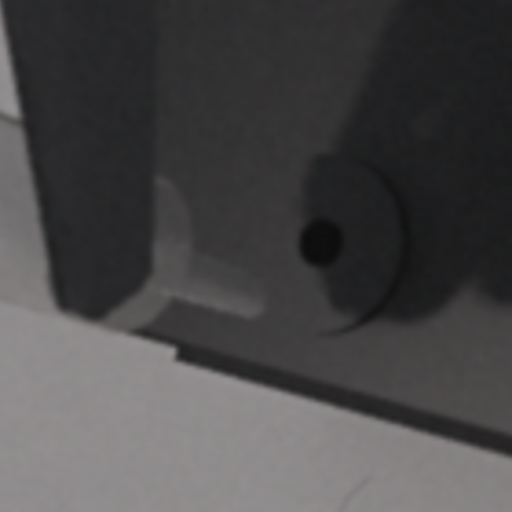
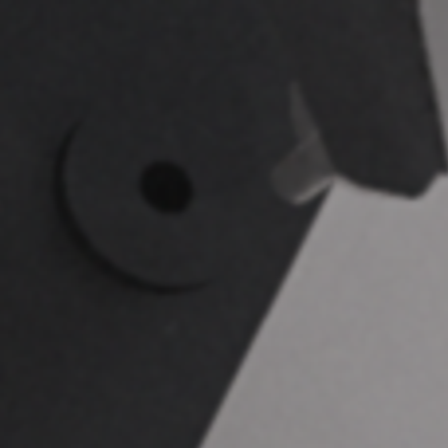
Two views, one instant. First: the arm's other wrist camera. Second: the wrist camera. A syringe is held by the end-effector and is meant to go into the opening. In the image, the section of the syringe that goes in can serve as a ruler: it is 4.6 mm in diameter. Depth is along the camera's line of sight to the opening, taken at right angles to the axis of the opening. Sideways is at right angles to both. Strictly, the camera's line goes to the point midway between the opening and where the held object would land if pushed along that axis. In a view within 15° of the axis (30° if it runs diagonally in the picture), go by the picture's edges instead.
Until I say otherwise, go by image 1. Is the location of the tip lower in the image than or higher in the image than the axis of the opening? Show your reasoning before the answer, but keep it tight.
Tip at [253, 297], opening at [320, 242]
Gap along the axis ≈ 10.5 mm
Pushed straight in, it lands at [308, 304]
Its miss has a component of 62.6 px toward the bottom of the picture
Scale that way ≈ 10.14 px/mm
Offset = 62.6 / 10.14 = 6.2 mm
=> Lower

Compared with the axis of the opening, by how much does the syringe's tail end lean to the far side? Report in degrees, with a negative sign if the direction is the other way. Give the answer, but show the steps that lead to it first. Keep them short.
If it were straight, the syringe would be seen about 31° from end-on
It's seen about 41° from end-on
Its tail end leans 41 - 31 = 10° to the far side, so its tip points to the near side
=> 10
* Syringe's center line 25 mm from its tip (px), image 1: [66, 231]
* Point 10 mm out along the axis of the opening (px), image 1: [269, 232]
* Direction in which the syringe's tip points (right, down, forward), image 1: [0.51, 0.28, 0.81]
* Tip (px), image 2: [293, 181]
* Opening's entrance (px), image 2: [166, 187]
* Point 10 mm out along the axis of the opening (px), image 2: [228, 144]
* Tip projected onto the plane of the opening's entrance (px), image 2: [226, 224]

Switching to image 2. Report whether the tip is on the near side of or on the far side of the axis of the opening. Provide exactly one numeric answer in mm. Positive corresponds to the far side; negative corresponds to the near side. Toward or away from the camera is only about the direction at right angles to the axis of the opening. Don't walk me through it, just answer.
2.6
